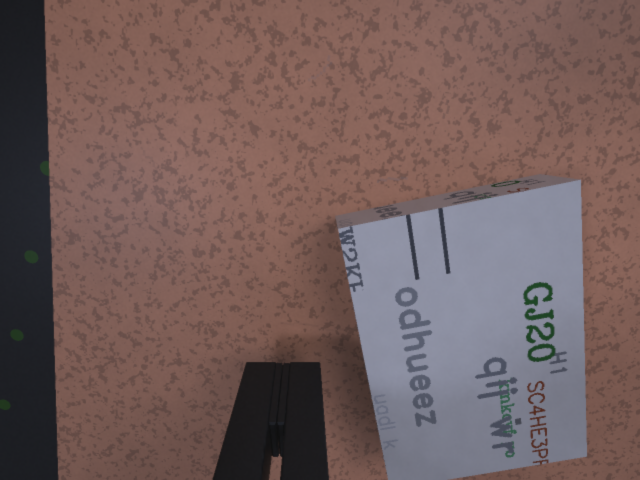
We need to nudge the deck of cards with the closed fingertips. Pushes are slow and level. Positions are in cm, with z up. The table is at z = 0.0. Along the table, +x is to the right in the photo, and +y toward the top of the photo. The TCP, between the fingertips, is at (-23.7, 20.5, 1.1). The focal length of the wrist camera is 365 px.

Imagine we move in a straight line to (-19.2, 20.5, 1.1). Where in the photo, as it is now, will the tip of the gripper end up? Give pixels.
(435, 377)

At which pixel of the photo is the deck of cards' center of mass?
(462, 337)

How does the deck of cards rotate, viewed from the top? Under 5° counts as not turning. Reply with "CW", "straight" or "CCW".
CCW
